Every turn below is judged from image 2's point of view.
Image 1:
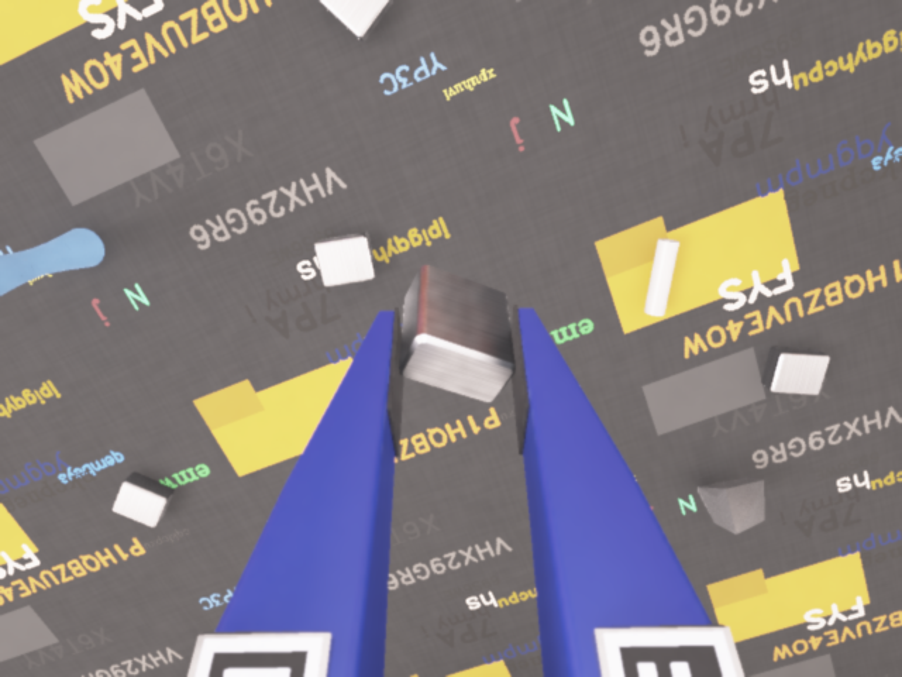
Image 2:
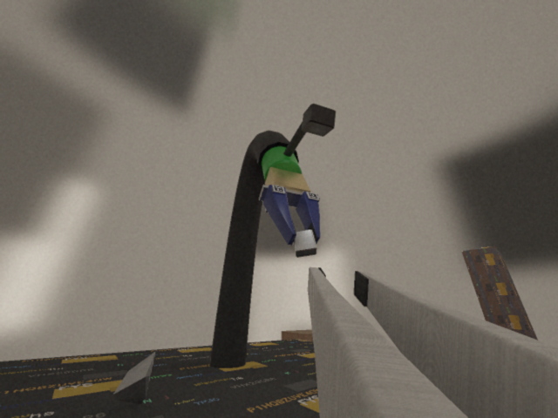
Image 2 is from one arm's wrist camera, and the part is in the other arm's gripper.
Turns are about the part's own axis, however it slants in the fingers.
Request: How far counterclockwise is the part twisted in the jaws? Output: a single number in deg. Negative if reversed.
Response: 25
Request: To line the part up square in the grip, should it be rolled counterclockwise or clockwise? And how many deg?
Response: clockwise, 25°
